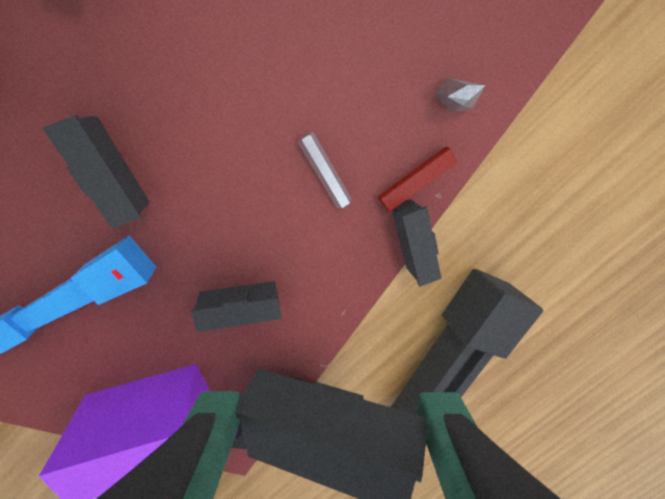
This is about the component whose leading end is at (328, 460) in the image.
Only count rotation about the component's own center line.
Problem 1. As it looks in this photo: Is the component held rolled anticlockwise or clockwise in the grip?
clockwise
